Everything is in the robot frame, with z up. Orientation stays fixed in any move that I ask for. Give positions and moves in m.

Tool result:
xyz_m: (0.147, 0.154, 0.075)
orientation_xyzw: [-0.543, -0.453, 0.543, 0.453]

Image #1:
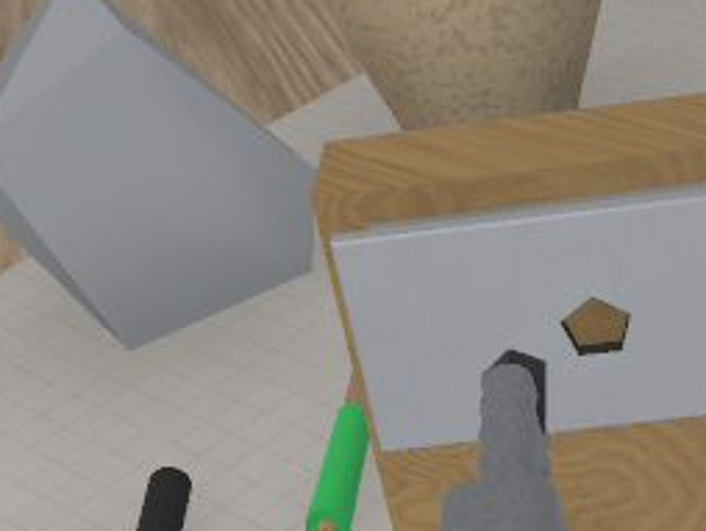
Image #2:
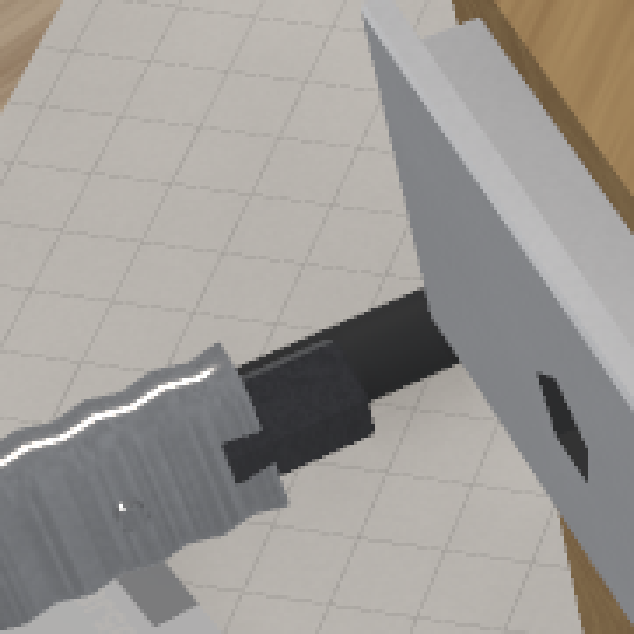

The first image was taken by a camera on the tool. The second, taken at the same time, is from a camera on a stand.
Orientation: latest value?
[-0.543, -0.453, 0.543, 0.453]

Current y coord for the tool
0.154 m
